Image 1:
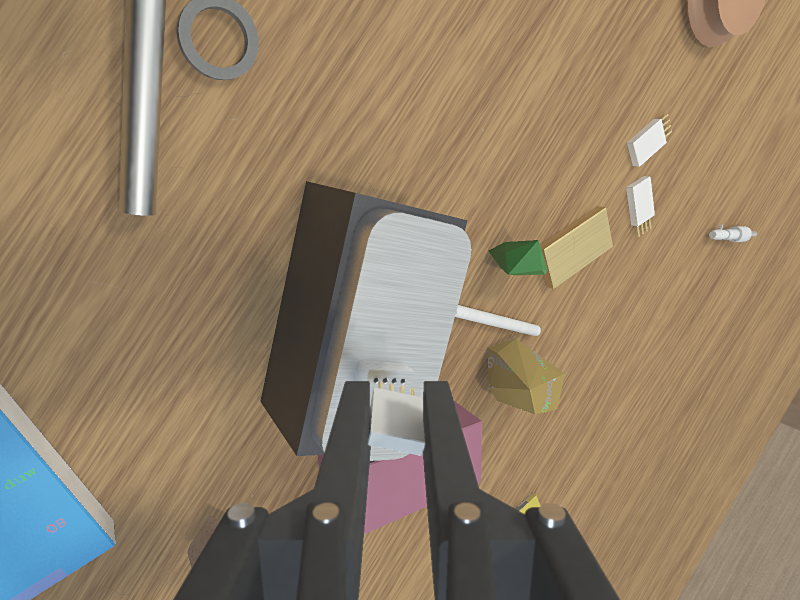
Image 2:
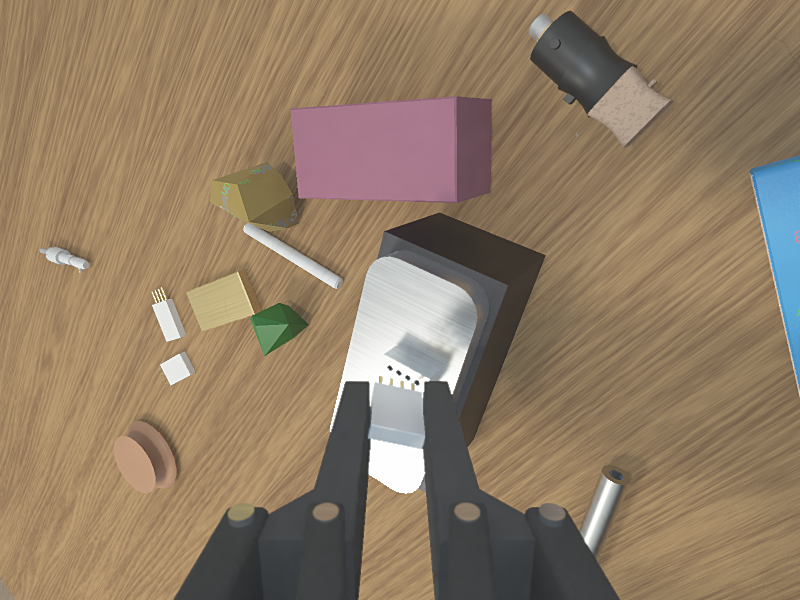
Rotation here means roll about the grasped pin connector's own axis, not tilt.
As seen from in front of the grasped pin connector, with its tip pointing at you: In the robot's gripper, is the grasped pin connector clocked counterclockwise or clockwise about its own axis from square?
counterclockwise
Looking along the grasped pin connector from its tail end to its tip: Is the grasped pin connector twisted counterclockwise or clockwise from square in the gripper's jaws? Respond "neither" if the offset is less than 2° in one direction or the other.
clockwise
